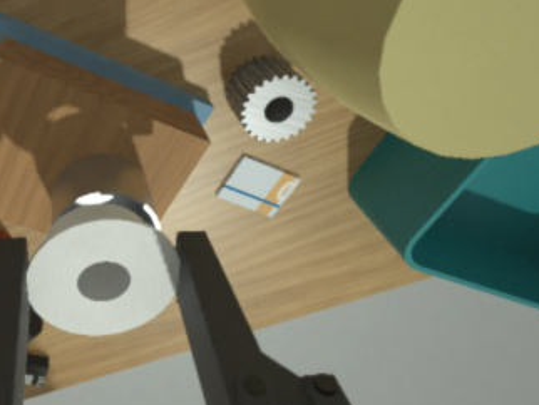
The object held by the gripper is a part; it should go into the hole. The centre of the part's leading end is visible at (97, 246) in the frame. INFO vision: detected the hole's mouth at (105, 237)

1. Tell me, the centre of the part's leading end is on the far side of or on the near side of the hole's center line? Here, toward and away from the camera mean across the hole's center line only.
near side
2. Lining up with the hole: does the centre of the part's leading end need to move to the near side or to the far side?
far side
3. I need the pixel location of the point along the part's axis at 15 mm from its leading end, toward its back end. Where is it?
(103, 278)
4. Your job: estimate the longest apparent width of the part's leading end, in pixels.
106 px
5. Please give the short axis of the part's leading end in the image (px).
80 px
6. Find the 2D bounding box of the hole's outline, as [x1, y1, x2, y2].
[54, 195, 156, 275]
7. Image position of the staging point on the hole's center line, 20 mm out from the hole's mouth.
(110, 277)
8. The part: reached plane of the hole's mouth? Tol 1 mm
no
